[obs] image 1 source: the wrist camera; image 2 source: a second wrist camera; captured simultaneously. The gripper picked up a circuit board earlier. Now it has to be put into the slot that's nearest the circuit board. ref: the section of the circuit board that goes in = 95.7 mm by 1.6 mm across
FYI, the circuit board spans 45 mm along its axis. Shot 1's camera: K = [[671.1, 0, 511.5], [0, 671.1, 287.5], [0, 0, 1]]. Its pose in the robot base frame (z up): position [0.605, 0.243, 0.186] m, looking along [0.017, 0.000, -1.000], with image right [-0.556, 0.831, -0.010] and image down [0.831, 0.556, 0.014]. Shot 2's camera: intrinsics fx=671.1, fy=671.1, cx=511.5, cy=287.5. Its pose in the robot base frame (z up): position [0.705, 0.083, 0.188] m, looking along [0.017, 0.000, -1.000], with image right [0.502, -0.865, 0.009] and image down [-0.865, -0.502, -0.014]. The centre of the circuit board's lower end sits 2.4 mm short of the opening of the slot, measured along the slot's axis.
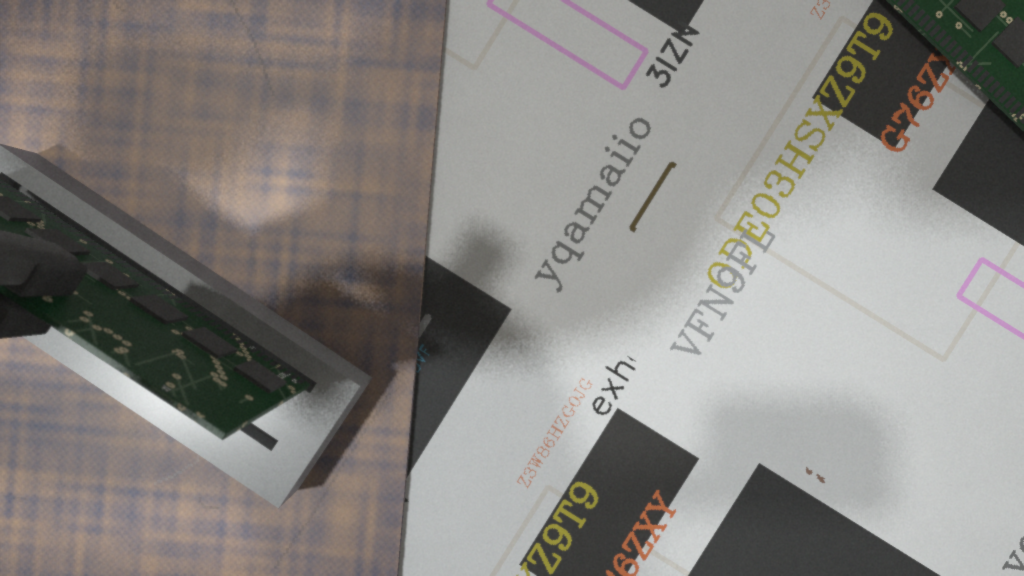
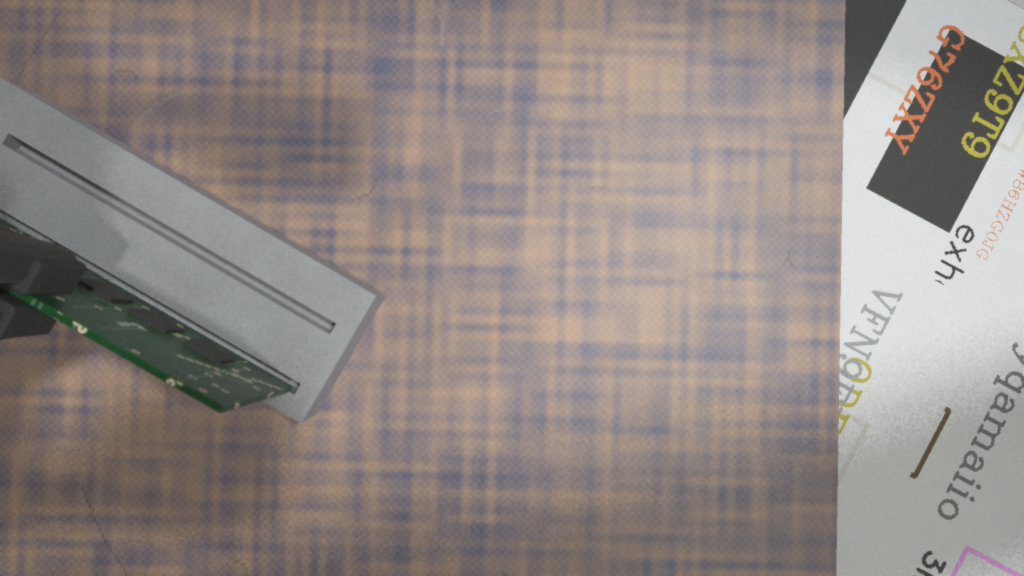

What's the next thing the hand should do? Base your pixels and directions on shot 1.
Tilt the circuit board's back end 2.7° up in the image, pivoting on its leading end. Then guide it straight in.
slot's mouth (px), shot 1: [155, 282]
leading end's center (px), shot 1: [150, 282]
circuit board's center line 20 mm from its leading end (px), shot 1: [99, 286]
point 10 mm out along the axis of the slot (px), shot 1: [133, 282]
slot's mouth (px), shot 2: [133, 294]
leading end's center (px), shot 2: [127, 294]
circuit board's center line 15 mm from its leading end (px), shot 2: [93, 291]
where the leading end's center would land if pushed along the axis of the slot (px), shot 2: [133, 294]
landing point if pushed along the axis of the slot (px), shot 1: [156, 281]
